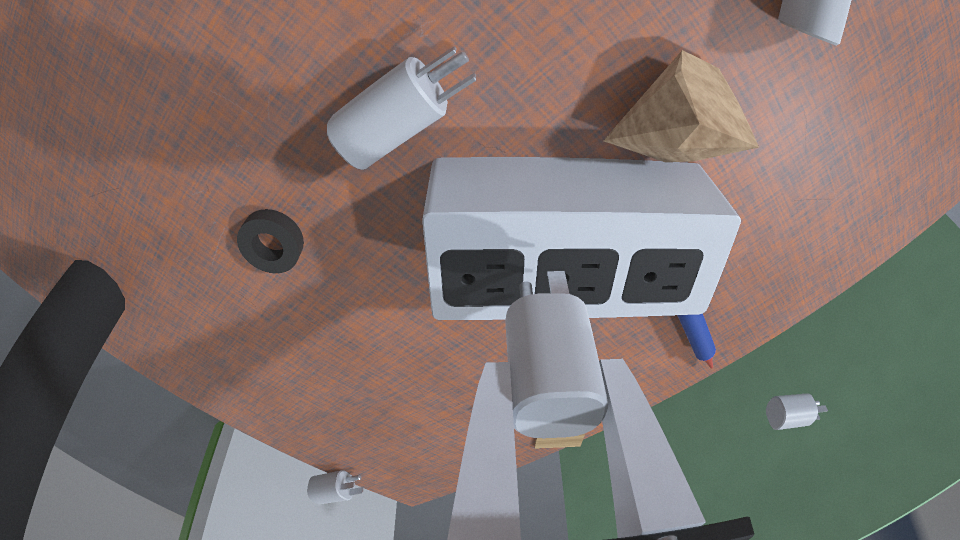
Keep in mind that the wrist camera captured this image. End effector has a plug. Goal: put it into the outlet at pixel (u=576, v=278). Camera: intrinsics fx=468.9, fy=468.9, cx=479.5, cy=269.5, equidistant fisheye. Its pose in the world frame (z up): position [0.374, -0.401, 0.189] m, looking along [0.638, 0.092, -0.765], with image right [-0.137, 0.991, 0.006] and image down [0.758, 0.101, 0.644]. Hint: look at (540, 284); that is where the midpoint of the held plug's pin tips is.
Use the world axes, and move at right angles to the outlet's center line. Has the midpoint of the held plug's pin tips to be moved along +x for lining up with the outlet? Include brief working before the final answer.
Move right ≈ 14.2 mm, along [-0.38, 0.92, 0.00]
Move to the far side ≈ 10.9 mm, along [0.92, 0.38, 0.00]
x: 14.2 × -0.38 + 10.9 × 0.92 = 4.6 mm
Answer: yes
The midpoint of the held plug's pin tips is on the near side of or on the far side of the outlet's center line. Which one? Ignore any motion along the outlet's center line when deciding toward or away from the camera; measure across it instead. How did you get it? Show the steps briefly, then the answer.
Leading end at (540, 284), outlet at (576, 278)
Gap along the axis ≈ 11.4 mm
Pushed straight in, it lands at (537, 265)
Its miss has a component of 20.2 px to the near side
Scale that way ≈ 1.85 px/mm
Offset = 20.2 / 1.85 = 10.9 mm
Answer: near side
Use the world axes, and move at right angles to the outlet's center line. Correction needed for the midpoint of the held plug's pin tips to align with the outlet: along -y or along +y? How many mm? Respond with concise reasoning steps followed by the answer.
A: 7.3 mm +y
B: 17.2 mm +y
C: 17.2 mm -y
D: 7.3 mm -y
Move right ≈ 14.2 mm, along [-0.38, 0.92, 0.00]
Move to the far side ≈ 10.9 mm, along [0.92, 0.38, 0.00]
y: 14.2 × 0.92 + 10.9 × 0.38 = 17.2 mm
Answer: B
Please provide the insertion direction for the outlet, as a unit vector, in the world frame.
[0.00, 0.00, -1.00]
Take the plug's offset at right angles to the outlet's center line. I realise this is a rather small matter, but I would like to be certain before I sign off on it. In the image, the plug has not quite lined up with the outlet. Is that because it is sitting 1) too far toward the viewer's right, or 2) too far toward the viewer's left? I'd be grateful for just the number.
2
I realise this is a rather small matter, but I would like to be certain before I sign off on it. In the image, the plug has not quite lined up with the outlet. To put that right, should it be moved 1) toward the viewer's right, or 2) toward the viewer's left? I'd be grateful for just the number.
1
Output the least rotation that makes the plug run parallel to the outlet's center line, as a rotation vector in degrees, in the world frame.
[0, 0, 0]
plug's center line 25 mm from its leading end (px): (548, 333)
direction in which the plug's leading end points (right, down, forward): [-0.01, -0.65, 0.76]
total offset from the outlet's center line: 17.9 mm
